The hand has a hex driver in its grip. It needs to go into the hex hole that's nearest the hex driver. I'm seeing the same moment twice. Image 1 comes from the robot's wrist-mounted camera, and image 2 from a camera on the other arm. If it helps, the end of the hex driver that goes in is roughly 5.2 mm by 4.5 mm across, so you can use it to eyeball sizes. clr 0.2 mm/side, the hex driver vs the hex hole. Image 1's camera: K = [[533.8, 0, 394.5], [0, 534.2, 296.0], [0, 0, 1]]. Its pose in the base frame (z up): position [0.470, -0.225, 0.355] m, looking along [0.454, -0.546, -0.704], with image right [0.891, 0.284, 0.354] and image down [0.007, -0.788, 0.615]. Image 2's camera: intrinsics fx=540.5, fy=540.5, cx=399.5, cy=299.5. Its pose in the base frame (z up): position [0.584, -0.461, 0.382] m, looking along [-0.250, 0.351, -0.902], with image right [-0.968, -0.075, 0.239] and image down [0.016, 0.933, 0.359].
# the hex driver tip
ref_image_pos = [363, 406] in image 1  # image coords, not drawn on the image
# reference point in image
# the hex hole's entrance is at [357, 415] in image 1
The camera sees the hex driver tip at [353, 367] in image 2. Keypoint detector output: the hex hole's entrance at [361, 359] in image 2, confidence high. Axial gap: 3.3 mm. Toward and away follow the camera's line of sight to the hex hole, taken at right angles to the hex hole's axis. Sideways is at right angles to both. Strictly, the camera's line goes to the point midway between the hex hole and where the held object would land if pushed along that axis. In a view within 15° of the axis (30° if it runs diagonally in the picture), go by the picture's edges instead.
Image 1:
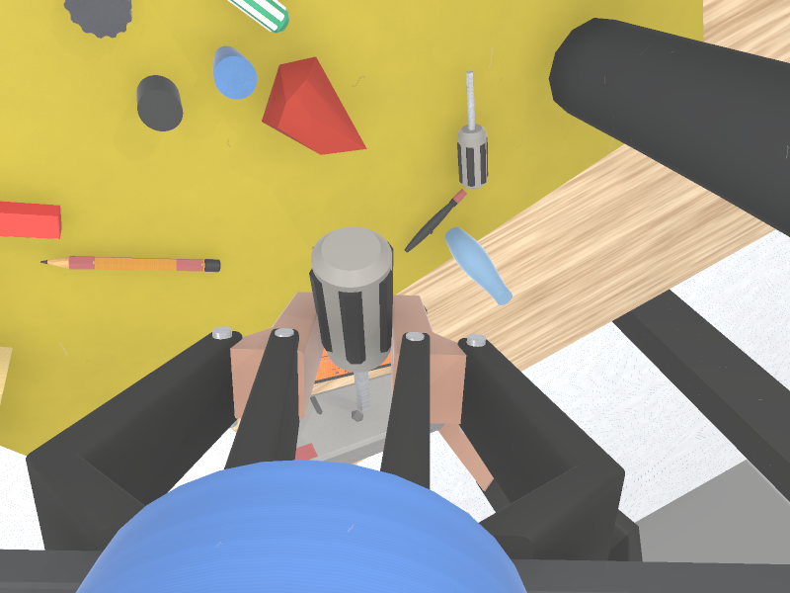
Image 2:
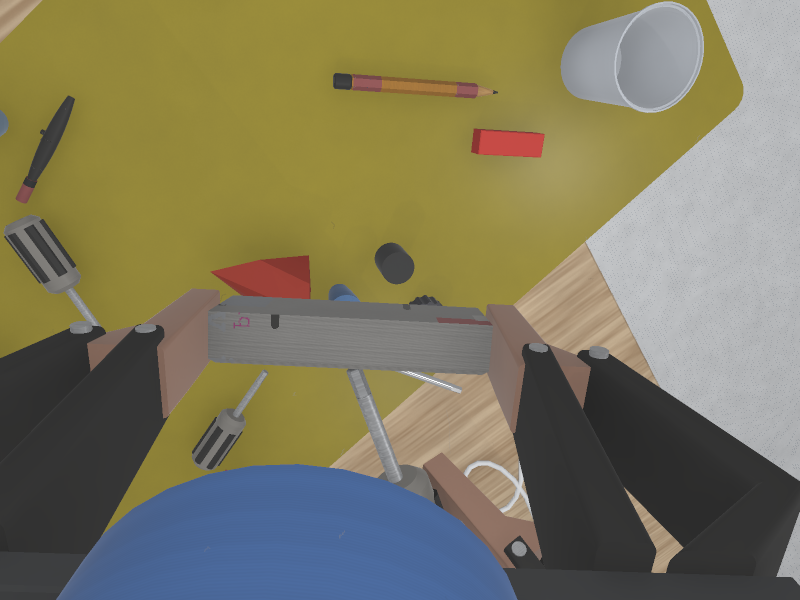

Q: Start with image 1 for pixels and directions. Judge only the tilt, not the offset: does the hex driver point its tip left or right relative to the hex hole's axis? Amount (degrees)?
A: 15° right
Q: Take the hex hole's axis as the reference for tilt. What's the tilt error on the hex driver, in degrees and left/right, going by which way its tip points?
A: 15° right
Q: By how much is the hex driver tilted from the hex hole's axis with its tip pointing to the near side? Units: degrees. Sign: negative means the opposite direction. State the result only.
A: -16
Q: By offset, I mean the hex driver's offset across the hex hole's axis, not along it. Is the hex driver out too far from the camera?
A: Yes
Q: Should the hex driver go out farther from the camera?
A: No
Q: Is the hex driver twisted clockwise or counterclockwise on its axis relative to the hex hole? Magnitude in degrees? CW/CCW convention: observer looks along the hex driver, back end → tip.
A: 8° clockwise
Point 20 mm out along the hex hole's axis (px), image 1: [374, 387]
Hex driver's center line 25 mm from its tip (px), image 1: [361, 375]
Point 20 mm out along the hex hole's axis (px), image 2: [358, 418]
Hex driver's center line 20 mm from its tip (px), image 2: [373, 420]
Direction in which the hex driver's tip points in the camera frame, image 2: [-0.32, -0.92, -0.24]
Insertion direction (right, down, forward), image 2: [0.06, -0.98, -0.18]
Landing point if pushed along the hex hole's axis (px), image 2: [353, 357]
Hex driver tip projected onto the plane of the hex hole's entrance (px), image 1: [361, 410]
